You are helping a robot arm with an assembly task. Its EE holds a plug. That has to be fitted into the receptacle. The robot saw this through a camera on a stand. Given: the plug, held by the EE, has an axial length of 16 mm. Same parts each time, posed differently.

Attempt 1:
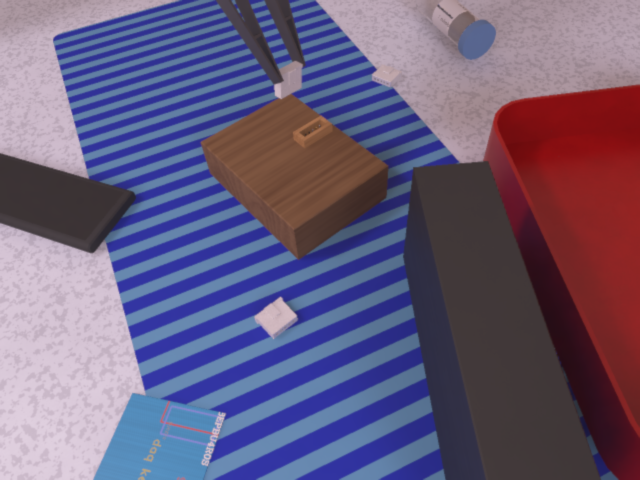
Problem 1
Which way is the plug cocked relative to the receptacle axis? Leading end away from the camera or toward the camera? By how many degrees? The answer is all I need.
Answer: 6° toward
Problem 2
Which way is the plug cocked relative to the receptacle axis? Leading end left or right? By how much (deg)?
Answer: 5° left
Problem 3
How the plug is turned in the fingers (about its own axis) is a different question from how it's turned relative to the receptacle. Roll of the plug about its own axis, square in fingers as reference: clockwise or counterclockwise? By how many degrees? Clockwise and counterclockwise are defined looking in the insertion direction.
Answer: 8° clockwise
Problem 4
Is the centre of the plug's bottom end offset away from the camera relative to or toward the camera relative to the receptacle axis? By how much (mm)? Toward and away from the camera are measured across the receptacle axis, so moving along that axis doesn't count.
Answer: 2.0 mm away
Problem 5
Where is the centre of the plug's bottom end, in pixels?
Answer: (288, 92)
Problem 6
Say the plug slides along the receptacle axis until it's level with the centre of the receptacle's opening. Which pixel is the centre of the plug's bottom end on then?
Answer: (292, 128)
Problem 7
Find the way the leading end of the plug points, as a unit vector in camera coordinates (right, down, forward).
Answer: [-0.03, 0.68, 0.73]

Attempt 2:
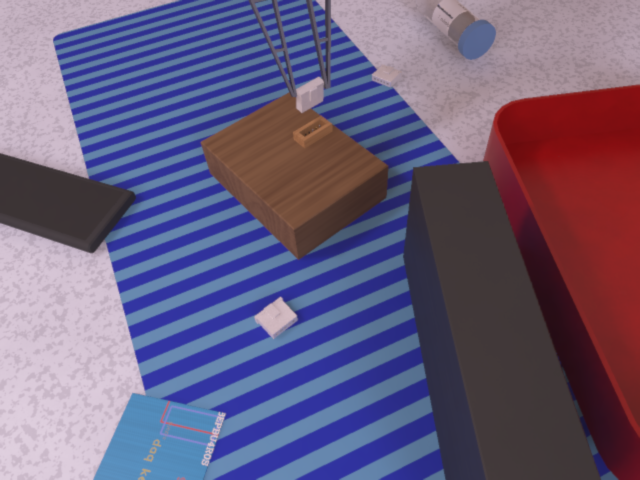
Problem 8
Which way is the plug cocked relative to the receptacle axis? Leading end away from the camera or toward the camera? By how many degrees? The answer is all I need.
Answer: 5° away
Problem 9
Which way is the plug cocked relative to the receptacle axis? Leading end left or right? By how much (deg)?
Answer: 4° left
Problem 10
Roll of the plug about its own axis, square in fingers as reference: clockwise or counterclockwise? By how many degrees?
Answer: 22° counterclockwise
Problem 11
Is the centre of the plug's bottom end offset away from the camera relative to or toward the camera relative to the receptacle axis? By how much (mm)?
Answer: 9.6 mm away
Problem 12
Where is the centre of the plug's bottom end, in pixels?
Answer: (310, 104)
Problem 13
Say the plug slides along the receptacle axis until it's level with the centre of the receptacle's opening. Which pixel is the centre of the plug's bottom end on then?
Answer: (311, 118)
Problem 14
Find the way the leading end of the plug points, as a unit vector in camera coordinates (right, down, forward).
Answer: [-0.01, 0.53, 0.85]

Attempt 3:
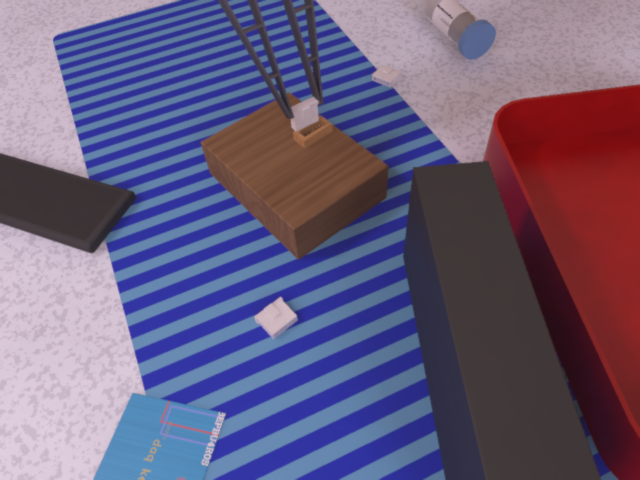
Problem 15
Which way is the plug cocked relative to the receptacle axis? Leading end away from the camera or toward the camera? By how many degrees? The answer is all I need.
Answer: 0°
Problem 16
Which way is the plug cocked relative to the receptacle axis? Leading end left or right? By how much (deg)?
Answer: 0°
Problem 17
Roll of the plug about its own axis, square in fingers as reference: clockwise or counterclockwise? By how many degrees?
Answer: 0°
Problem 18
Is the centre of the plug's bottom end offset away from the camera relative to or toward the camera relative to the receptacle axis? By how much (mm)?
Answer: 4.2 mm away
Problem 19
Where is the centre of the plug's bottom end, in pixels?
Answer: (305, 124)
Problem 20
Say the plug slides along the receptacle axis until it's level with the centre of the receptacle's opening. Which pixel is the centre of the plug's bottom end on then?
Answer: (305, 124)
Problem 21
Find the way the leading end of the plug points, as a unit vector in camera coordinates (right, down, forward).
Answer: [0.06, 0.60, 0.80]

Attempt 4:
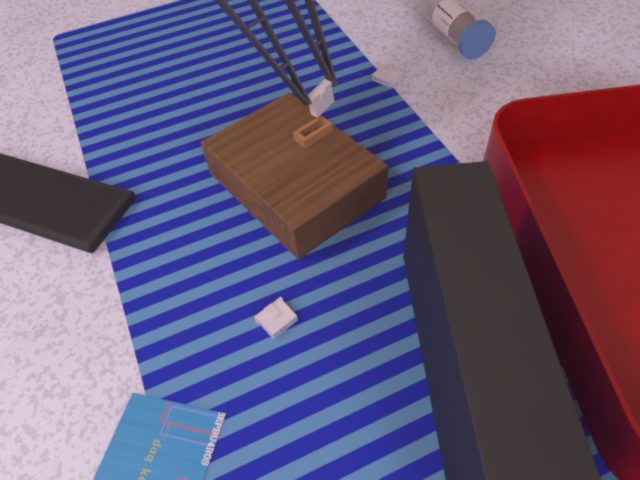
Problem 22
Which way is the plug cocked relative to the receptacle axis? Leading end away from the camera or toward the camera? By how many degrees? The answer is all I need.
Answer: 2° away
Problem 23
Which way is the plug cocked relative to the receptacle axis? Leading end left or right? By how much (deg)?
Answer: 7° right
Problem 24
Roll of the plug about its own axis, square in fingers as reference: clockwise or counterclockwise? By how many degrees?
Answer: 10° counterclockwise
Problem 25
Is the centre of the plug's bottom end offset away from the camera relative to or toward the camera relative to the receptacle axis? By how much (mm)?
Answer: 14.0 mm away
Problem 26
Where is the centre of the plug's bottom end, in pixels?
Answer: (322, 108)
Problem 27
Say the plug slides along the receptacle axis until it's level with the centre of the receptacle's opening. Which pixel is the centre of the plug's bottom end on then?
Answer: (323, 113)
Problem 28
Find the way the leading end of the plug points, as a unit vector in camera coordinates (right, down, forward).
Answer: [0.17, 0.56, 0.81]

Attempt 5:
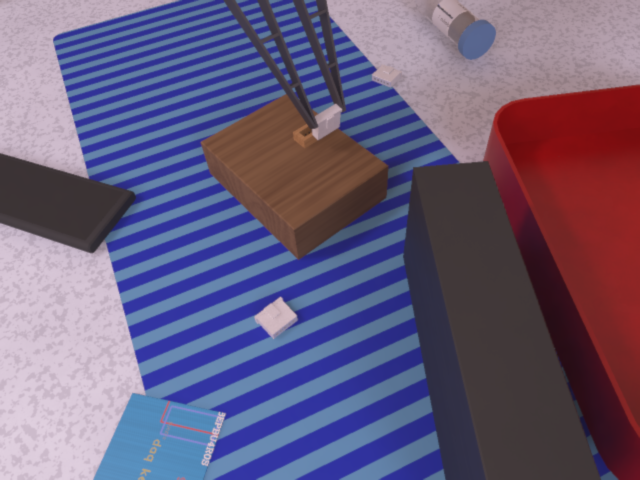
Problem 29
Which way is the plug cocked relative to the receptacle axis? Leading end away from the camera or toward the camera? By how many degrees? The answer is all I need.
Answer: 7° away
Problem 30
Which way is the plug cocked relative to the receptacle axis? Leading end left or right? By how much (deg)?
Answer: 4° left
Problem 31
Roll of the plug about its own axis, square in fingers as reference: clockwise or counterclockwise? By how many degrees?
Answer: 0°
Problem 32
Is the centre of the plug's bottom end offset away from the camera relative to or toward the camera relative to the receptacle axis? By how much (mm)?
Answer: 9.8 mm toward
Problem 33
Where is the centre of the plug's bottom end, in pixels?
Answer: (326, 131)
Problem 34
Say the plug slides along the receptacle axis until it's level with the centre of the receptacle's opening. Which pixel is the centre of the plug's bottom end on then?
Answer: (326, 136)
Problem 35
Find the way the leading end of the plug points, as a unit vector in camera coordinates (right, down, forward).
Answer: [-0.02, 0.50, 0.87]

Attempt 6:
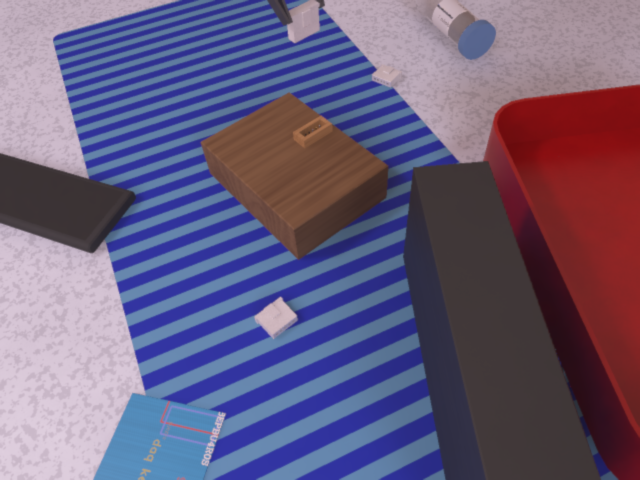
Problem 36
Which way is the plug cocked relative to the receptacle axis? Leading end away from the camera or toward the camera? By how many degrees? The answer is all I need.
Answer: 0°
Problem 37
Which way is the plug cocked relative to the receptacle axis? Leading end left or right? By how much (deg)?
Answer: 0°
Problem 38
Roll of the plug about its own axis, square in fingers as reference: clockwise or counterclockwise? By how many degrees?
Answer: 0°
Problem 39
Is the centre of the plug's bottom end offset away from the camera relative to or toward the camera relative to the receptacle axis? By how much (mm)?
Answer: 0.0 mm
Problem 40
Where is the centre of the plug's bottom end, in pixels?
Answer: (304, 35)
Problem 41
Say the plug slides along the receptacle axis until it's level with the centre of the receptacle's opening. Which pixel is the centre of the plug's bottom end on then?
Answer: (312, 127)
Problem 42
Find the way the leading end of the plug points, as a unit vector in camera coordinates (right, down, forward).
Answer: [0.06, 0.60, 0.80]
